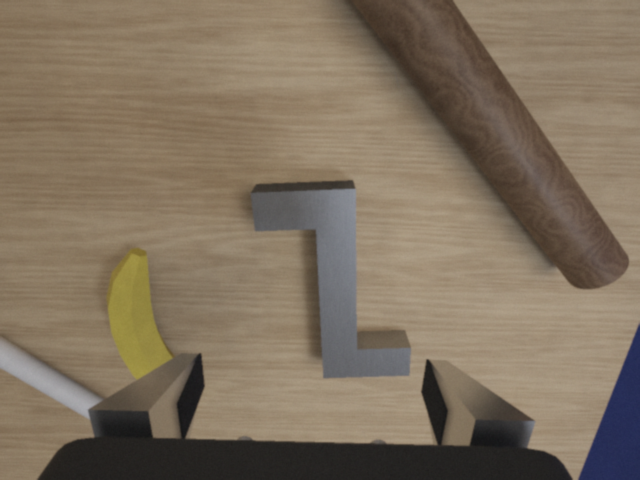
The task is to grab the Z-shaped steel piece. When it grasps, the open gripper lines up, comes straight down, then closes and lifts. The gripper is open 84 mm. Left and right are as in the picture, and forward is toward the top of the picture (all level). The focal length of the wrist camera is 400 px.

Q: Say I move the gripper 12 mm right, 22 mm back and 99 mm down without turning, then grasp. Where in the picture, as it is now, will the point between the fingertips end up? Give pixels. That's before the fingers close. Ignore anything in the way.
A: (336, 292)

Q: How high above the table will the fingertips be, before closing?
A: 16 mm

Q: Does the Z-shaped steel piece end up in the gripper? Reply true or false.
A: true
